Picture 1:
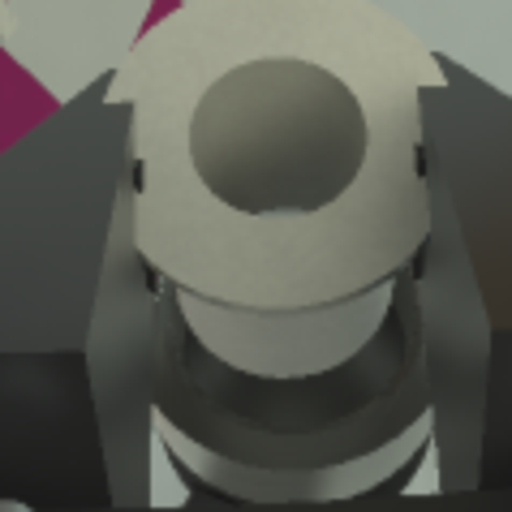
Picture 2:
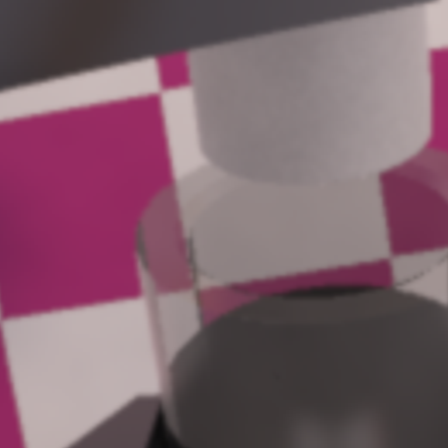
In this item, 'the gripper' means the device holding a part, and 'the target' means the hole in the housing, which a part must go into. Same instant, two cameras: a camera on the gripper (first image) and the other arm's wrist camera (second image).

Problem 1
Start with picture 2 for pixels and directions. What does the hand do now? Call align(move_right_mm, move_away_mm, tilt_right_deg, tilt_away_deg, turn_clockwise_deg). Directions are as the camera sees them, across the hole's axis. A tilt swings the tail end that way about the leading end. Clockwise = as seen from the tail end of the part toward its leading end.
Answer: align(0.1, -0.7, 0, 0, 0)
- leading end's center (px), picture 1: (284,274)
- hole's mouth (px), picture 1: (293,305)
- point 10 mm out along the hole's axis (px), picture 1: (291,272)
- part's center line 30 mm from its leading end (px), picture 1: (278,145)
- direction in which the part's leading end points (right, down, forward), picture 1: [0.05, 0.56, 0.83]
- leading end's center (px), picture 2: (314,130)
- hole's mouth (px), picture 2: (322,217)
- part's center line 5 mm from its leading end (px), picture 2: (310,79)
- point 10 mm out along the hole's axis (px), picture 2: (314,120)
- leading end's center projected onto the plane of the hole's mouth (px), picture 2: (320,213)
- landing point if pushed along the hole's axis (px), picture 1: (286,303)
